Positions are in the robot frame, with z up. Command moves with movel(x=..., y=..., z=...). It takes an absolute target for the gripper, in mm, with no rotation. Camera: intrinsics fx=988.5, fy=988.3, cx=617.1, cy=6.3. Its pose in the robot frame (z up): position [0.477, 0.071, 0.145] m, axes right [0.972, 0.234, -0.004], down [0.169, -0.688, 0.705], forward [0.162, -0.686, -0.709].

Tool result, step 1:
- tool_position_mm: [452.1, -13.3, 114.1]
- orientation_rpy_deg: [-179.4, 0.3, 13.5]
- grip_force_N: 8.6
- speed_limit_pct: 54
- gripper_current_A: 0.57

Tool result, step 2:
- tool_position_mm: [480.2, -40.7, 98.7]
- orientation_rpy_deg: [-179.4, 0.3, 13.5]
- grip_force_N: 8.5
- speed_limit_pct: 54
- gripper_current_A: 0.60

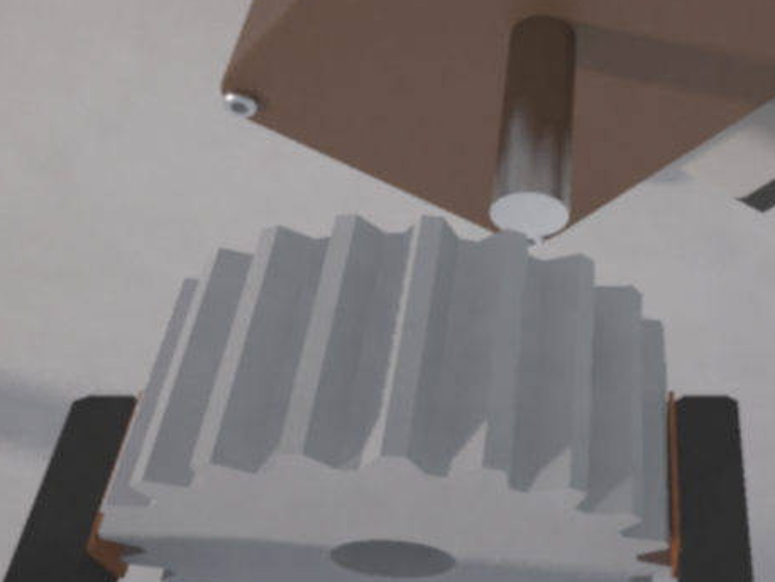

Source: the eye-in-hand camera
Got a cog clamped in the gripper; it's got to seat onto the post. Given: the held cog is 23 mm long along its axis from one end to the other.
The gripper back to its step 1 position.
movel(x=452.1, y=-13.3, z=114.1)
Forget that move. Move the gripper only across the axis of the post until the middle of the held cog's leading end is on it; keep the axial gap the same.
movel(x=493.0, y=-55.4, z=98.7)
